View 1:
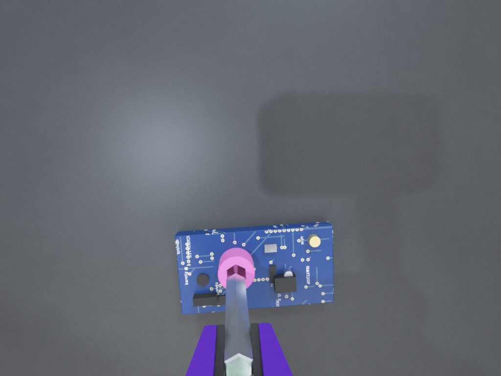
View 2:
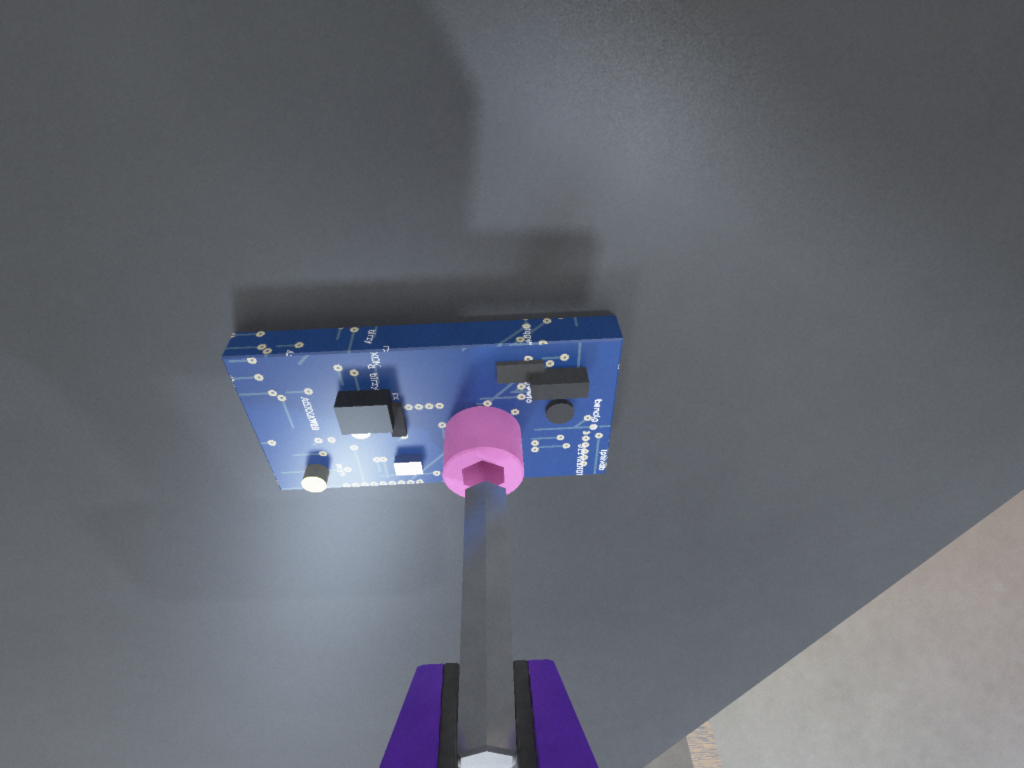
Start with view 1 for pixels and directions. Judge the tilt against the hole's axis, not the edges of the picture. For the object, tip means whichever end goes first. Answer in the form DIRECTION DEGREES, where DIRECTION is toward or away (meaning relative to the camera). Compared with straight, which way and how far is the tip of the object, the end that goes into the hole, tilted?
toward 3
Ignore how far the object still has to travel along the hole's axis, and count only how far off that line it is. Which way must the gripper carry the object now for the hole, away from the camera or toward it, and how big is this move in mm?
Toward the camera, 1.0 mm.
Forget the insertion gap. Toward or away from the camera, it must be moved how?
Toward the camera
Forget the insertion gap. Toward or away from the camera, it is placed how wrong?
Too far away from the camera
